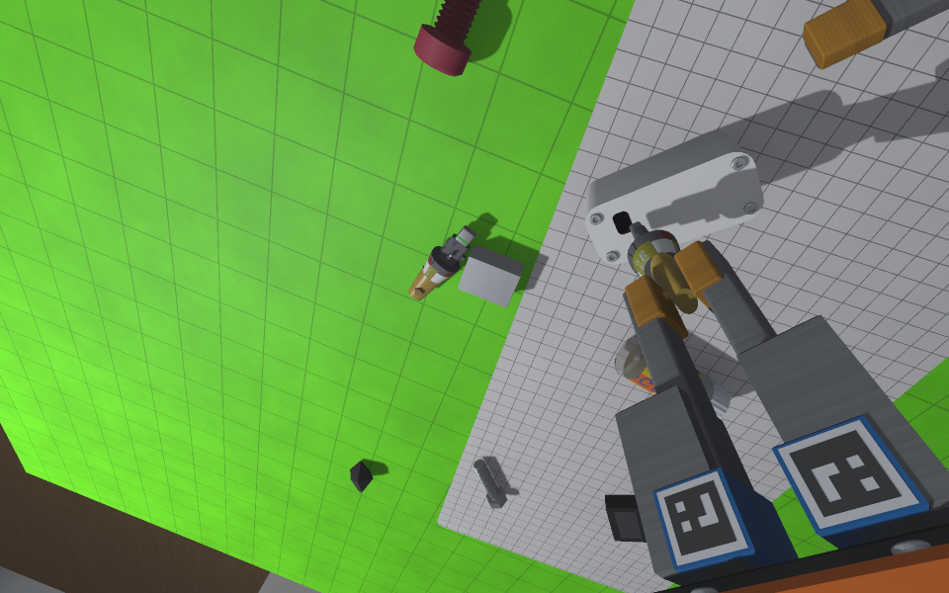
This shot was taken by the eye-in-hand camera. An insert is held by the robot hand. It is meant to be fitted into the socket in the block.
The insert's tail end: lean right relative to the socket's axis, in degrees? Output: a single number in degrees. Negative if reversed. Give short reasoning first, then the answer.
Tip at [637, 231]
50 mm back along its center line: [674, 284]
If it were straight, that would be at [649, 291]
The difference has a component of 26.1 px right
At about 3.13 px/mm, that's 26.1 / 3.13 = 8.3 mm
Its tail end leans asin(8.3 / 50) = 10° that way, so its tip points left
=> 10
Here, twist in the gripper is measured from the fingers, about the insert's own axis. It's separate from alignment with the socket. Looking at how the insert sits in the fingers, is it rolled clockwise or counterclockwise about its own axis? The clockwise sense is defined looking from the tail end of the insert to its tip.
clockwise
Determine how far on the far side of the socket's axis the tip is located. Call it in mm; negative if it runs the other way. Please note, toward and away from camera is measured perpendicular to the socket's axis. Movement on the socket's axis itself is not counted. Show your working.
Tip at [637, 231], socket at [623, 223]
Gap along the axis ≈ 6.5 mm
Pushed straight in, it lands at [636, 225]
Its miss has a component of 4.6 px to the far side
Scale that way ≈ 2.01 px/mm
Offset = 4.6 / 2.01 = 2.3 mm
=> 2.3
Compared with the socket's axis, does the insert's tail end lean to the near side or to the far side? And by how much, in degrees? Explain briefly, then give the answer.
Tip at [637, 231]
50 mm back along its center line: [674, 284]
If it were straight, that would be at [649, 291]
The difference has a component of 2.5 px to the near side
At about 2.44 px/mm, that's 2.5 / 2.44 = 1.0 mm
Its tail end leans asin(1.0 / 50) = 1° that way, so its tip points to the far side
=> near side, 1°
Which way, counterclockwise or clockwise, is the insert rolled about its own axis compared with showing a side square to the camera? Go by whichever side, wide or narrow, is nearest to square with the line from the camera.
clockwise
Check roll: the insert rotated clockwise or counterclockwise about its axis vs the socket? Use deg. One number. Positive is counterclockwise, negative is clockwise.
2
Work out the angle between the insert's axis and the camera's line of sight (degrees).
26°
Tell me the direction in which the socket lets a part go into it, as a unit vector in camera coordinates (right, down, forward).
[0.21, -0.53, 0.82]
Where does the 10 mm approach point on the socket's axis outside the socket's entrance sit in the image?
[624, 232]
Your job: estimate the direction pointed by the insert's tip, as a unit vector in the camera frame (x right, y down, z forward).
[0.06, -0.48, 0.88]
